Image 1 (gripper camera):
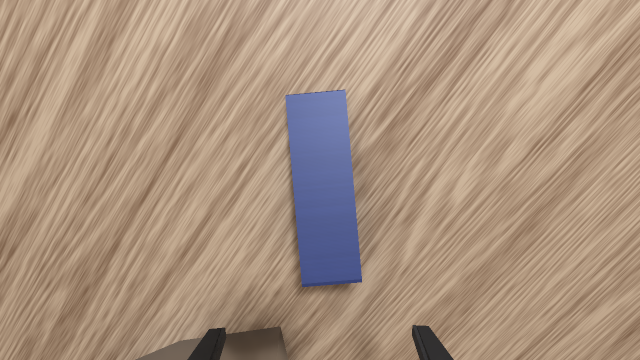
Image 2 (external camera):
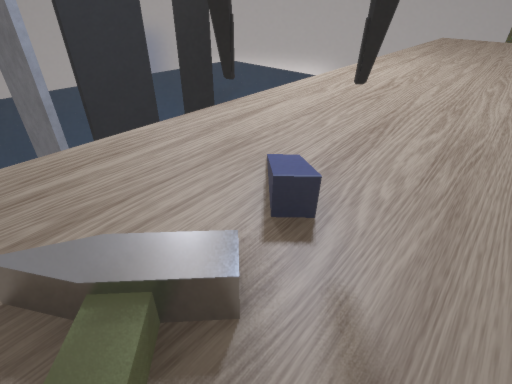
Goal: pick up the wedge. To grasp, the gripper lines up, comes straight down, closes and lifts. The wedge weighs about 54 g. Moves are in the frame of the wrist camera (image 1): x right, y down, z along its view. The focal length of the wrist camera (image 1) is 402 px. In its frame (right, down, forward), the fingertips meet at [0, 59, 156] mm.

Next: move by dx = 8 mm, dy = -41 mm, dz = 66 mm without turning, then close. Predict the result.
It's held firmly, and lifts cleanly.

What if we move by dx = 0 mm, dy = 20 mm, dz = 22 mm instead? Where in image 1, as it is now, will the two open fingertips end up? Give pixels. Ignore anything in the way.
[237, 359] and [400, 357]

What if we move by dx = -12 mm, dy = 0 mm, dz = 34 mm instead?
[217, 304] and [369, 302]

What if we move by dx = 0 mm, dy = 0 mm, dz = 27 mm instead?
[240, 309] and [398, 307]

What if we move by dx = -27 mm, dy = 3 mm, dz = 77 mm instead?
[209, 286] and [334, 284]

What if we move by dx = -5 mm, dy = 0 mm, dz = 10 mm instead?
[220, 323] and [395, 320]
